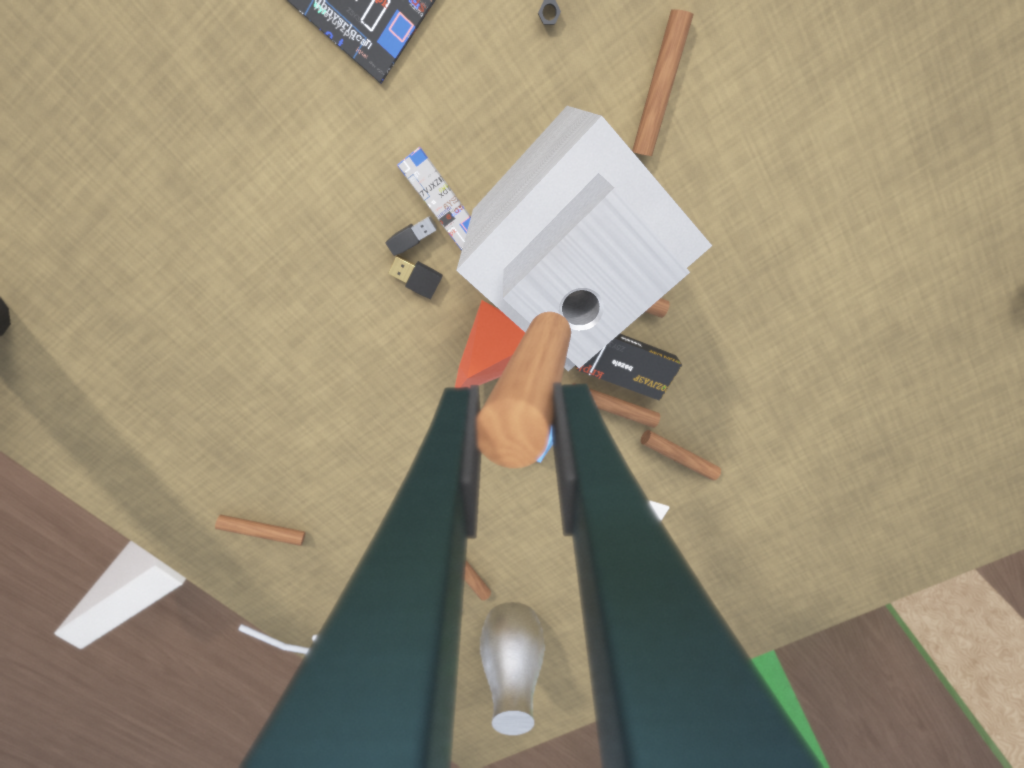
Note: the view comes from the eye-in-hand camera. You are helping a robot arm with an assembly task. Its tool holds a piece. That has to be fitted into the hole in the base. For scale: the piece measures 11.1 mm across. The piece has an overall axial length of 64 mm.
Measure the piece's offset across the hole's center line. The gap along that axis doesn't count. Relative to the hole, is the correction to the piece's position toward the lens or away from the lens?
Away from the lens

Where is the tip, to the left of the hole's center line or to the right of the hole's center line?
Left

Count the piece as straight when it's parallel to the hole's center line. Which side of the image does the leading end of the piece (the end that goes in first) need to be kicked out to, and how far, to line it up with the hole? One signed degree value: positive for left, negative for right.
6°

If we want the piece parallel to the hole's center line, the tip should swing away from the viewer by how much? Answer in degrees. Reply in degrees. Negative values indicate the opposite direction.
-12

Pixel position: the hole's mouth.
(581,309)

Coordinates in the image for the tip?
(549,332)

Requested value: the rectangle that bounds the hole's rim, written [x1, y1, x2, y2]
[562, 291, 600, 326]

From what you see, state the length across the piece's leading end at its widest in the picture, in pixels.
43 px

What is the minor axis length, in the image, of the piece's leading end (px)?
41 px

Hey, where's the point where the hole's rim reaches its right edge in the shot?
(599,304)

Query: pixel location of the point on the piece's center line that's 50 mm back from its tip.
(524,400)

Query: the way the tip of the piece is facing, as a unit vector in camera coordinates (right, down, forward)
[0.15, -0.32, 0.93]

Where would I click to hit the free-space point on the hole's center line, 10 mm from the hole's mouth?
(585,320)

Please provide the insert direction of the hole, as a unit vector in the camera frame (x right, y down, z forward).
[-0.01, -0.48, 0.88]

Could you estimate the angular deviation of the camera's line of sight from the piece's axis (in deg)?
14 deg

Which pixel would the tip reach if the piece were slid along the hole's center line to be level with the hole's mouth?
(540,283)
